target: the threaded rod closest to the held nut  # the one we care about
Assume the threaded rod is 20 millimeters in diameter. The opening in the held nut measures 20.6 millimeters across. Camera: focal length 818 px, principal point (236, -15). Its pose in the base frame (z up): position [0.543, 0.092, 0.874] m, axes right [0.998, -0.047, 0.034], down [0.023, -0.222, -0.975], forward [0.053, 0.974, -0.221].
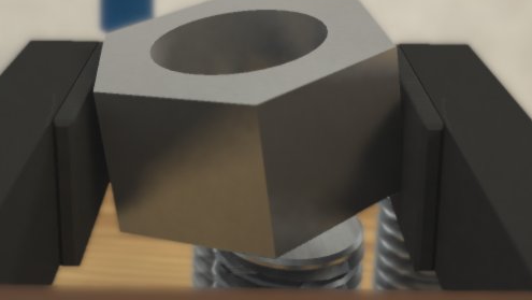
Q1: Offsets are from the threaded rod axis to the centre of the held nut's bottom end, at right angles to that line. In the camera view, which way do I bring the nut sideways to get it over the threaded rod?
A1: To the right
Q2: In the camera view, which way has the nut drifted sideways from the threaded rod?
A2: To the left
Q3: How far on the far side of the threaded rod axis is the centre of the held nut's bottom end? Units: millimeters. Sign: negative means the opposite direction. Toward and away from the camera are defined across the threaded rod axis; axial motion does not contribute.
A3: -5.1
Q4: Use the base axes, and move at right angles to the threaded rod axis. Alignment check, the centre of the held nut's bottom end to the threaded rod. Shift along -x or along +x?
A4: +x
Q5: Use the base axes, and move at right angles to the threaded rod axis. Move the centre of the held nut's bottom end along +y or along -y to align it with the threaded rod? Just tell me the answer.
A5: +y
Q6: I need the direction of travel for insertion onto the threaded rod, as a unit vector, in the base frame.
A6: [0.00, 0.00, -1.00]
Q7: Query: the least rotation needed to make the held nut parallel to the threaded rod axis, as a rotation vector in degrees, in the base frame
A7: [-3, 9, 0]
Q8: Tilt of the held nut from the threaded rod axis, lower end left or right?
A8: Right
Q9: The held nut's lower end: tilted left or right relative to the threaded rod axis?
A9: Right
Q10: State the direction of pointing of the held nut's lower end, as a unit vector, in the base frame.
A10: [0.16, 0.05, -0.99]
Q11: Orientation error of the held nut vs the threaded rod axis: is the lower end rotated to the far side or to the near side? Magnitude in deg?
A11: Far side, 4°
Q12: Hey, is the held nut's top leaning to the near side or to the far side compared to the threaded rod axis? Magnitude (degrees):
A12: Near side, 4°
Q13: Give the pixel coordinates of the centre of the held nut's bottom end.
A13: (255, 170)
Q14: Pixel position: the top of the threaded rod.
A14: (289, 220)
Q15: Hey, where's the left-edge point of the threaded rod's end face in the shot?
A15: (219, 216)
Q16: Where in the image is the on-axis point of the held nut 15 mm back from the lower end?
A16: (240, 55)
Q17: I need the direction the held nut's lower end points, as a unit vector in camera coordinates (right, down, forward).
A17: [0.12, 0.95, 0.28]
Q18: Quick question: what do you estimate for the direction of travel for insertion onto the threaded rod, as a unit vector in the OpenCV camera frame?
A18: [-0.03, 0.97, 0.22]
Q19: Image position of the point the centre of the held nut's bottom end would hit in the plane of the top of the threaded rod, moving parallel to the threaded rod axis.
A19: (252, 239)
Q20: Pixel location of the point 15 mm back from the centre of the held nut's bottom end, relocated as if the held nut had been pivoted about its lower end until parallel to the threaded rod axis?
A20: (260, 51)
